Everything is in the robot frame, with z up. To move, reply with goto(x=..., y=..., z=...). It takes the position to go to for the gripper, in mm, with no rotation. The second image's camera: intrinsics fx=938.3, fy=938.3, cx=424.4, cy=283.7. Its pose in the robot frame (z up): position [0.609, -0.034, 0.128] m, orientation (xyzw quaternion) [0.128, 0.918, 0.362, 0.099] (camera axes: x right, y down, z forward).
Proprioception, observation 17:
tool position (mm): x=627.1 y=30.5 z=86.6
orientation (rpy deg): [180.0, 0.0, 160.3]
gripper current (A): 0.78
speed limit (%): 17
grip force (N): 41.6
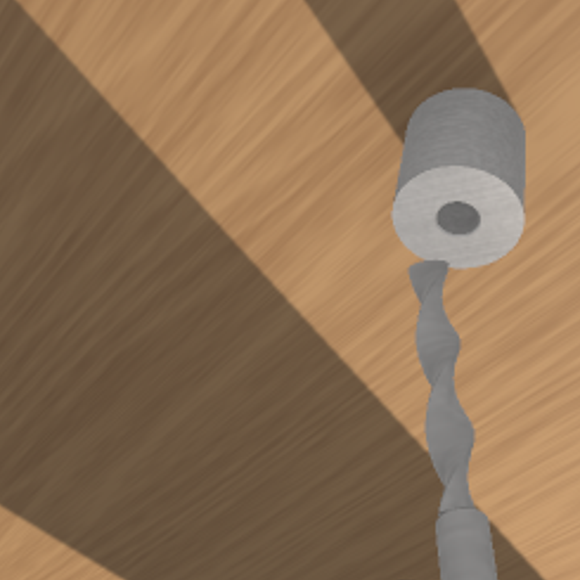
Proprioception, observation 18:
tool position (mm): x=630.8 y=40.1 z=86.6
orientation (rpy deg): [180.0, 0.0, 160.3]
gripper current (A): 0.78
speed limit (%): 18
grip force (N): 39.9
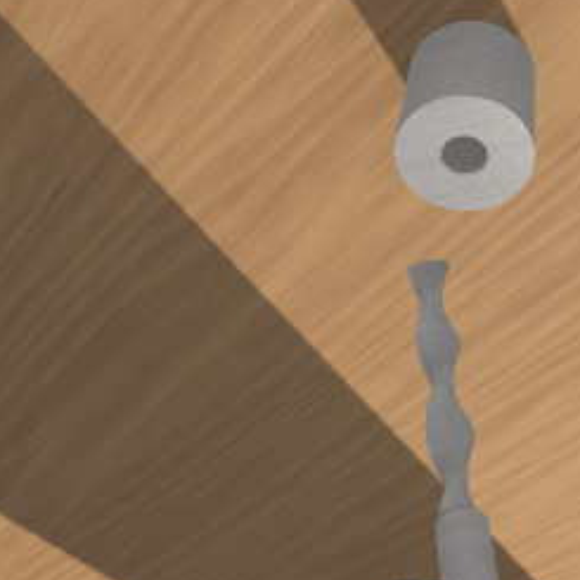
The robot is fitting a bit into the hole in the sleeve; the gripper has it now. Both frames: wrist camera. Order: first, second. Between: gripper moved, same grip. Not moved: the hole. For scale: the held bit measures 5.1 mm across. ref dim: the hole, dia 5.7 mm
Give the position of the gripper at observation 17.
x=627.1 y=30.5 z=86.6
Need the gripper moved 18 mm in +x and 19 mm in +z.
goto(x=648.8, y=40.1, z=105.6)
